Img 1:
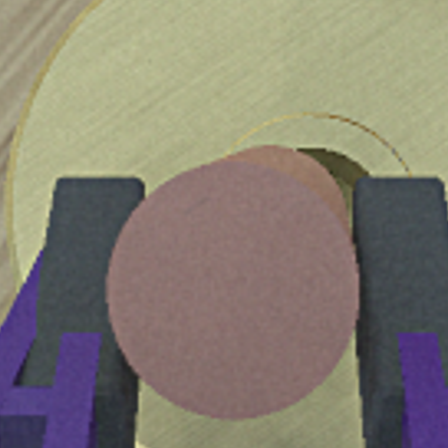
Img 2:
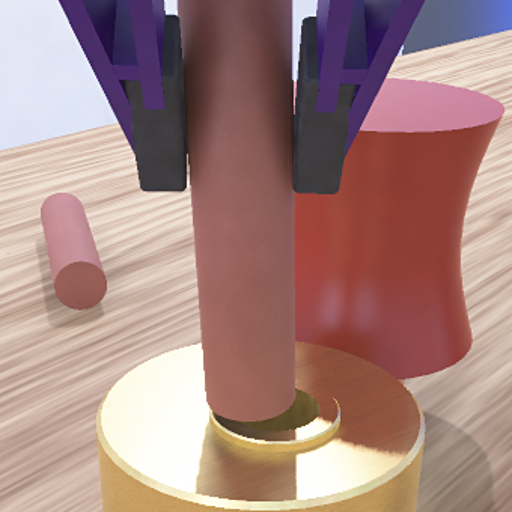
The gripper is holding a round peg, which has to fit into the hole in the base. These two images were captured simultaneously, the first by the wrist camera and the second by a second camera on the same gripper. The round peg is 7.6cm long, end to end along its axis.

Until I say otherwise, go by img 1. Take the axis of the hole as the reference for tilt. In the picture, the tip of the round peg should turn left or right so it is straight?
left

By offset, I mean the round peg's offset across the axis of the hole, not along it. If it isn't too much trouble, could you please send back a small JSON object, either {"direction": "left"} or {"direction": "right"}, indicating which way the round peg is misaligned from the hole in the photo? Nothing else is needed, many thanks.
{"direction": "left"}

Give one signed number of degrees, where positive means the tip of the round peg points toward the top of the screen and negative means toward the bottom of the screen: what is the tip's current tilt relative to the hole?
5

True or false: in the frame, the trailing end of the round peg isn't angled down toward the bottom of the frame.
False
